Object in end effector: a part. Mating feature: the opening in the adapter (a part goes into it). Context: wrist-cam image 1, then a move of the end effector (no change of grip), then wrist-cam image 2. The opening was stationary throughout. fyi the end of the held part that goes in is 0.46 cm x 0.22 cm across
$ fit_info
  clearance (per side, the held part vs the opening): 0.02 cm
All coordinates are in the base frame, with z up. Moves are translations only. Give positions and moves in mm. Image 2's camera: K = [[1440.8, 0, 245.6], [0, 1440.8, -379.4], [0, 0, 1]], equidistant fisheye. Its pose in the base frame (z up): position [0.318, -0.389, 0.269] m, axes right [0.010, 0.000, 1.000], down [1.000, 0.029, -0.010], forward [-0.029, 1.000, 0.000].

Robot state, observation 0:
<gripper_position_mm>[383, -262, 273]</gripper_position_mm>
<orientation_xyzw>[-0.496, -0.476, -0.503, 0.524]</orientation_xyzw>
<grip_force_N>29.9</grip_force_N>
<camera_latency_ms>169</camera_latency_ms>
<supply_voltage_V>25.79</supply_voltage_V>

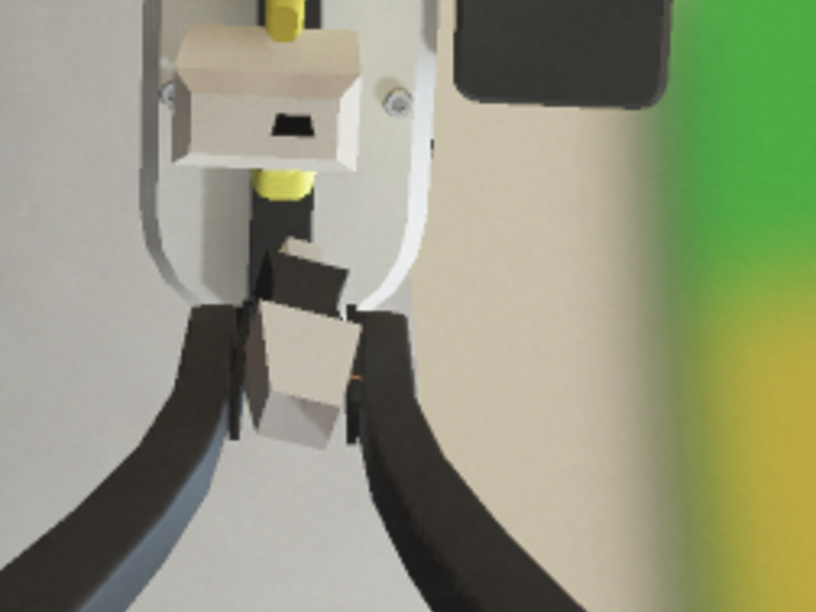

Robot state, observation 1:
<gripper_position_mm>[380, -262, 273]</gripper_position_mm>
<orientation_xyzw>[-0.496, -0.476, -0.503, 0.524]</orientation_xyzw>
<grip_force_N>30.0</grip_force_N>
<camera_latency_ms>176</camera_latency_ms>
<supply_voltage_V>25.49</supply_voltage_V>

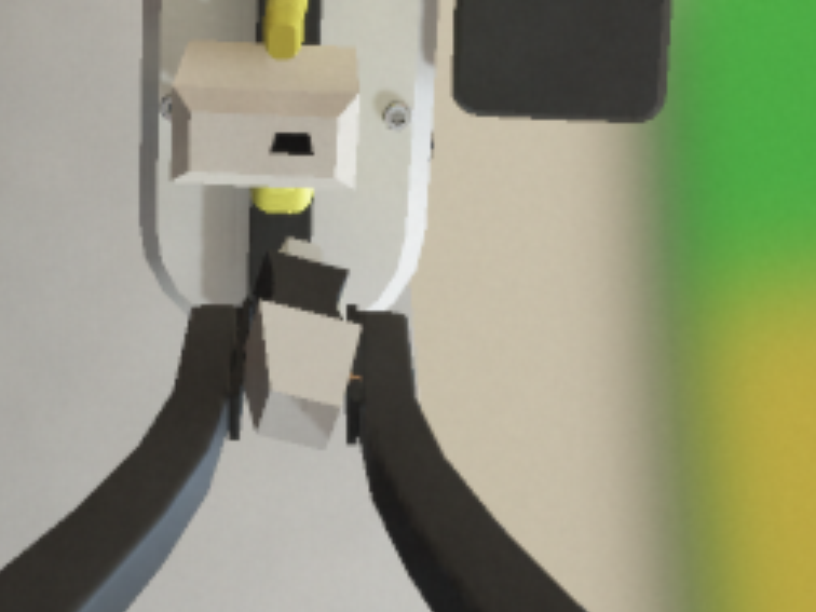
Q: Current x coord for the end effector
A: 380 mm

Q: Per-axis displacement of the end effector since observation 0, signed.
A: [-3, 0, 0]

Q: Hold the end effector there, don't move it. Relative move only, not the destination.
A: [0, 0, 0]
